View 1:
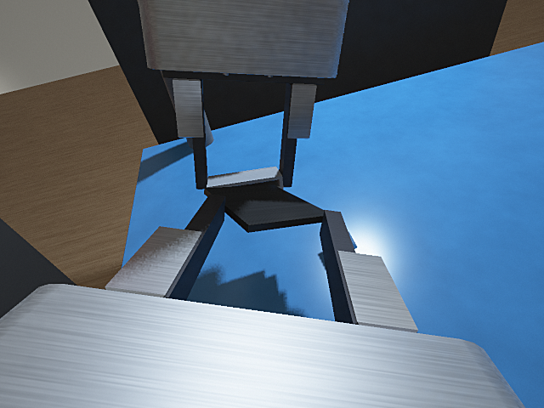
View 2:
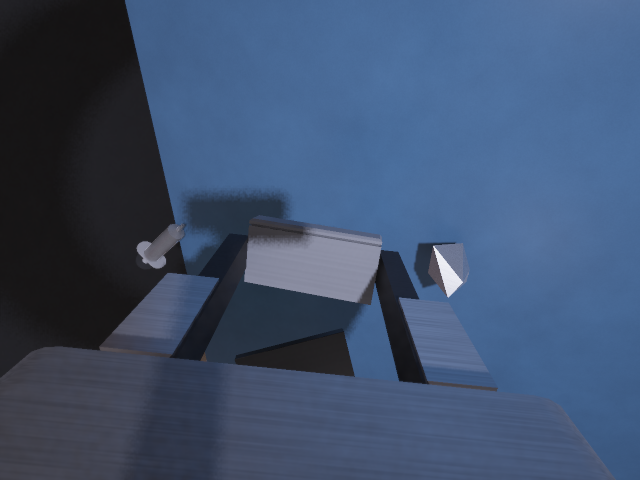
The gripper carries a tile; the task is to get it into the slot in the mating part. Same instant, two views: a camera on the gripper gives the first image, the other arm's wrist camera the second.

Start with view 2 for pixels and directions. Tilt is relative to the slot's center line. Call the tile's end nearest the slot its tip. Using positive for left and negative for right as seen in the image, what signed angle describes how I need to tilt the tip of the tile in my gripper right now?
-21°
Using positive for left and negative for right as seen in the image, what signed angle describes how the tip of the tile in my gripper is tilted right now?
21°
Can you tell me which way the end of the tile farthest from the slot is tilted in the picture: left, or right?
Right
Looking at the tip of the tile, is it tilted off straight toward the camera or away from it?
Away
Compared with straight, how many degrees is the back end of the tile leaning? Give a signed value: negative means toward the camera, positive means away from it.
-3°
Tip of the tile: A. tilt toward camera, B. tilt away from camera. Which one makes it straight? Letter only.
A
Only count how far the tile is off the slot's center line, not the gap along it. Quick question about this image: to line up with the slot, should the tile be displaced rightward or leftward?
It should be displaced rightward.
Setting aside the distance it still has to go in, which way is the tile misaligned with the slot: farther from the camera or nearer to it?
Nearer
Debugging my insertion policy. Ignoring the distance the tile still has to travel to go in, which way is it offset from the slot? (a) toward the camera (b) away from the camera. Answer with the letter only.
a
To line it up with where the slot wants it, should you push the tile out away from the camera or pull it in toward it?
Push out
